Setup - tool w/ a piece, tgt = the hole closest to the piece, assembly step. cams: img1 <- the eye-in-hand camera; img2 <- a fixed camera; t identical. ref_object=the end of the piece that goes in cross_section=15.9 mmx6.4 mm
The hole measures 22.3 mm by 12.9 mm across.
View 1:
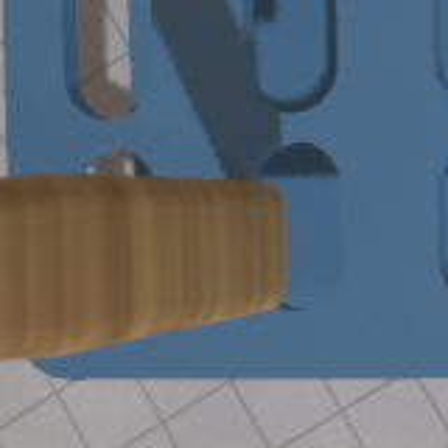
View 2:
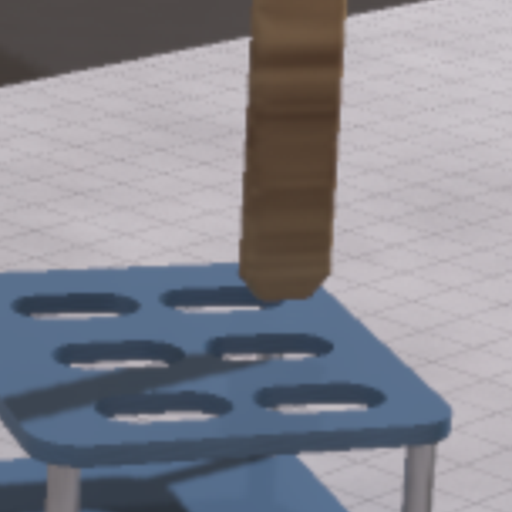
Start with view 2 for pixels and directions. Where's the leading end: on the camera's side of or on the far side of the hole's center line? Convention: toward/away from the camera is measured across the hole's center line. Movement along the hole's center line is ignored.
Far side

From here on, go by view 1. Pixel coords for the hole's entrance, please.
[295, 226]

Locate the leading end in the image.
[272, 245]

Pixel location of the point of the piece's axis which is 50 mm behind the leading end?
[50, 264]

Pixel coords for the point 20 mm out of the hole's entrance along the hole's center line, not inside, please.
[232, 230]

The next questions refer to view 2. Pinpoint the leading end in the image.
[283, 296]

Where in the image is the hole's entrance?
[268, 346]

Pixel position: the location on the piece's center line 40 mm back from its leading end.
[296, 64]

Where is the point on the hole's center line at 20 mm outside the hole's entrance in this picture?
[275, 232]

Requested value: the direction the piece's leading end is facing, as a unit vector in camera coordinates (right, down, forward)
[-0.10, 0.94, 0.33]

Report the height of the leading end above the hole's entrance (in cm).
0.87 cm

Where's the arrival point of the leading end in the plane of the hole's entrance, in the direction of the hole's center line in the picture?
[280, 345]

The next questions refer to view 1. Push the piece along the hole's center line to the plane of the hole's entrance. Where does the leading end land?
[297, 242]

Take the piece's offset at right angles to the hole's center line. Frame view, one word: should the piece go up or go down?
up

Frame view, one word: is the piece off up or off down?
down

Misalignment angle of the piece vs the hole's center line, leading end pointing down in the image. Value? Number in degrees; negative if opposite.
0
